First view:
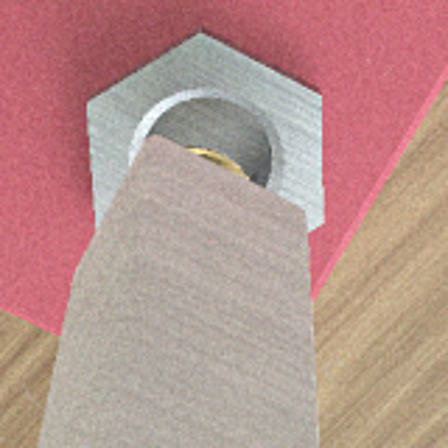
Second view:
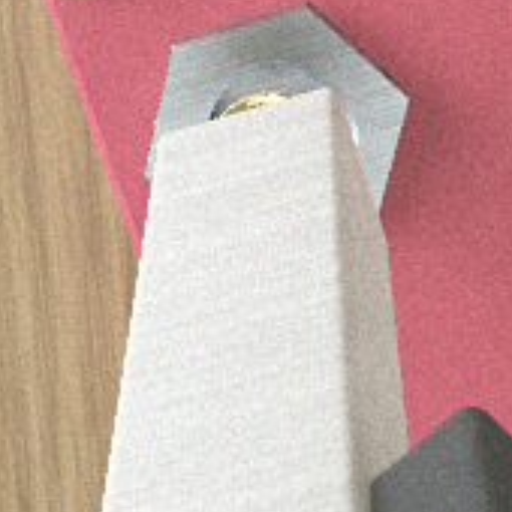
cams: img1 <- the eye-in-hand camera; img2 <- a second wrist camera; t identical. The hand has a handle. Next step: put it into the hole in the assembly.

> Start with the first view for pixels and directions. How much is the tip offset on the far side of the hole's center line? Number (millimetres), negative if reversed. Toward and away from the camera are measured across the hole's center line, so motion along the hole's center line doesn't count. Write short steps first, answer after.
The first view: tip at (192, 208), hole at (206, 164)
The second view: tip at (274, 154), hole at (275, 137)
Let g be the gap along the axis, d the offset away from the first view's camera, and s the offset to the right in the first view
s ≈ -1.3 mm
In the first view it looks 5.3 mm out along the axis: 0.32 g + 0.95 d + 0.01 s = 5.3
In the second view it looks 1.9 mm out along the axis: 0.34 g - 0.71 d + 0.62 s = 1.9
Solving: g = 11.5 mm, d = 1.7 mm
=> 1.7
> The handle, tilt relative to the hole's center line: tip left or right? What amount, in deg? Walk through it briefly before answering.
Tip at (192, 208)
50 mm back along its center line: (177, 394)
If it were straight, that would be at (177, 394)
The difference has a component of 0.0 px left
At about 10.82 px/mm, that's 0.0 / 10.82 = 0.0 mm
Its rear end leans asin(0.0 / 50) = 0° that way
=> 0 degrees
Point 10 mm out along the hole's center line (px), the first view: (204, 191)
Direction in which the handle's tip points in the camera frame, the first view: [0.00, -0.44, 0.90]
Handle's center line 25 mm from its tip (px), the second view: (273, 239)
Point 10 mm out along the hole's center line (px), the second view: (275, 166)
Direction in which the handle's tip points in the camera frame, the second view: [-0.01, -0.33, 0.94]
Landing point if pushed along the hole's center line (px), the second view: (274, 120)
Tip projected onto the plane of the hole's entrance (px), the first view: (195, 176)
